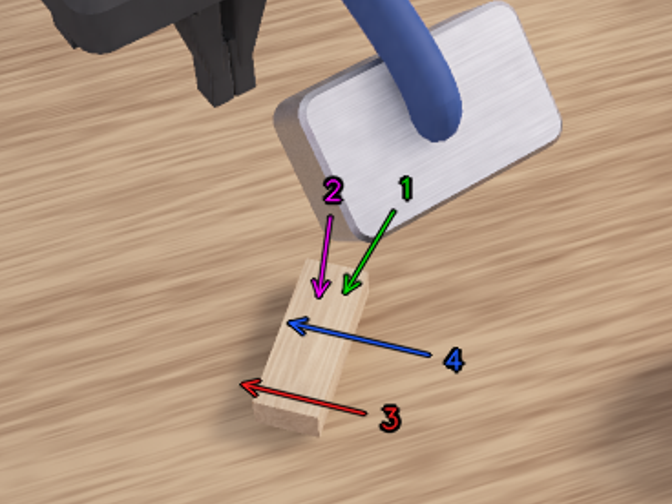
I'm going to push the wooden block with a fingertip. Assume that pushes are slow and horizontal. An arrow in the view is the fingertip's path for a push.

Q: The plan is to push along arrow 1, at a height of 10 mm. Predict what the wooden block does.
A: It slides along with almost no turn.
